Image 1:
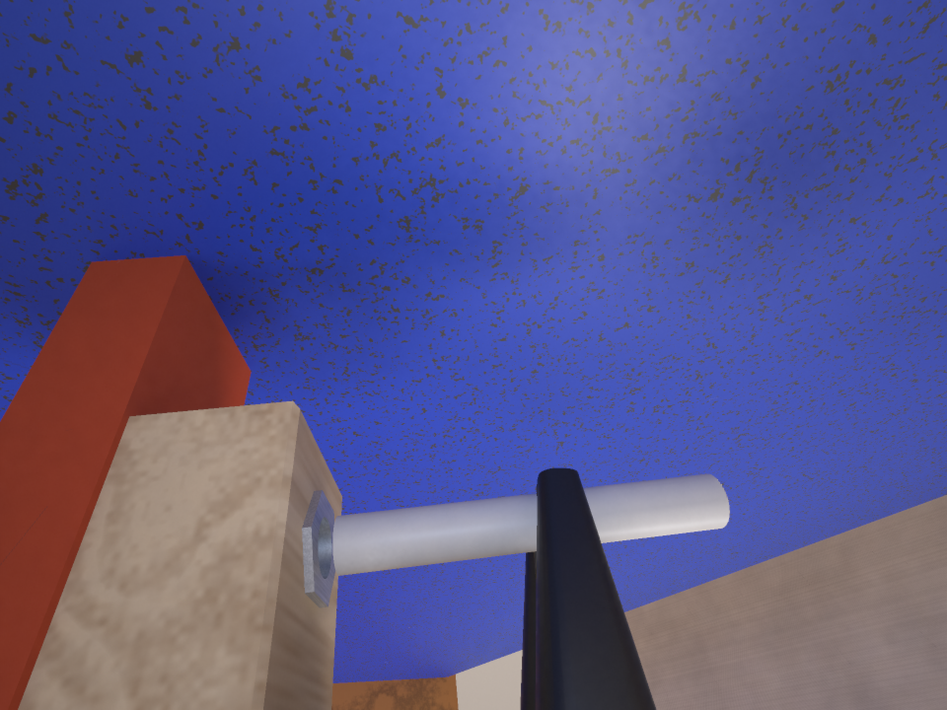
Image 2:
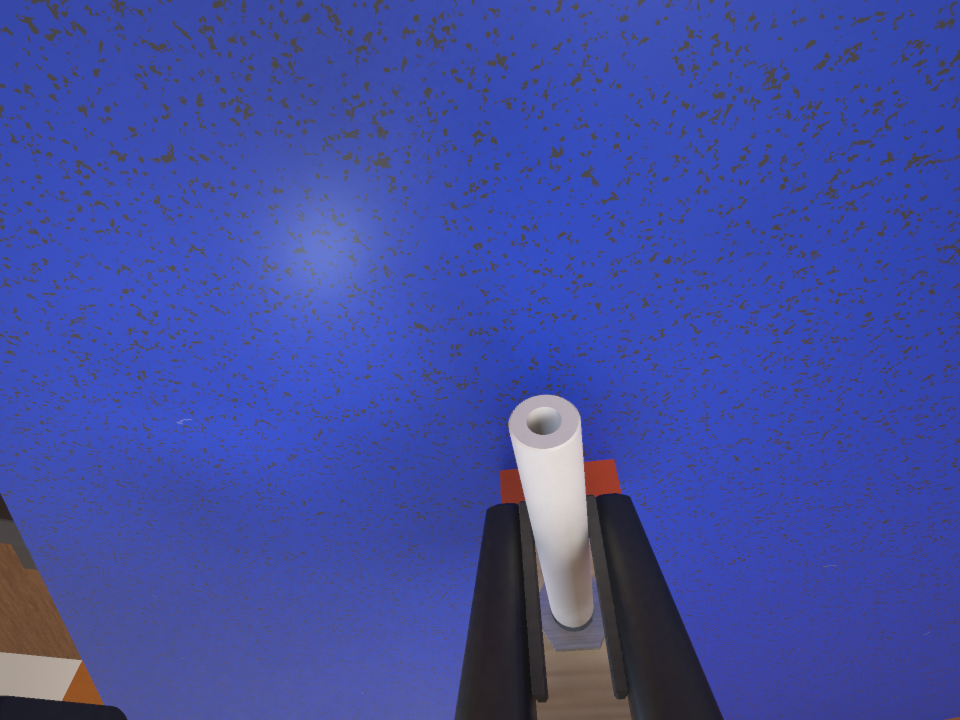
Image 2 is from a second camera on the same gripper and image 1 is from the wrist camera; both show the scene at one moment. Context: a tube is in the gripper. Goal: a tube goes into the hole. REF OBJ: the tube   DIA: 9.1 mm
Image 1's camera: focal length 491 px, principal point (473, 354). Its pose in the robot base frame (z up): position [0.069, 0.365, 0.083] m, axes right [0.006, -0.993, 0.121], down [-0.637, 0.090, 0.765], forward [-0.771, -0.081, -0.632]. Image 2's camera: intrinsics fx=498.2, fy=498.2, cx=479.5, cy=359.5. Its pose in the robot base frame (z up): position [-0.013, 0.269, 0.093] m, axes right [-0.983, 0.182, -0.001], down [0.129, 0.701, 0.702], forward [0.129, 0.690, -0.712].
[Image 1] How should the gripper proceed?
It's lined up and straight, so slide it straight in.
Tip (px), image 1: (338, 545)
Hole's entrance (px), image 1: (325, 547)
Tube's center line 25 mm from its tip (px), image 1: (491, 527)
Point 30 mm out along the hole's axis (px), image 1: (508, 525)
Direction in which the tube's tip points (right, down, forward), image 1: [-0.99, 0.09, -0.08]
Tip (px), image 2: (571, 604)
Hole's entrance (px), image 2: (572, 608)
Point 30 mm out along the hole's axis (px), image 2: (563, 547)
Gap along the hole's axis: 2.2 mm
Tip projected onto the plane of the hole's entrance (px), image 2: (572, 607)
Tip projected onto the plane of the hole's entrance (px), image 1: (325, 546)

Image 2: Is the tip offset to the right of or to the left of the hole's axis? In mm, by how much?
0.1 mm left

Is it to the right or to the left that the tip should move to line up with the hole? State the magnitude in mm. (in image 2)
0.1 mm right
